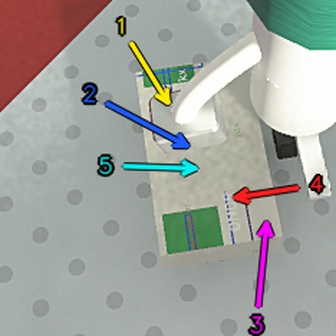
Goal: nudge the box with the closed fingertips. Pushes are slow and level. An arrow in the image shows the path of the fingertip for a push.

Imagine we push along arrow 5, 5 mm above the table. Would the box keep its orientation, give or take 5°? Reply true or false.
true
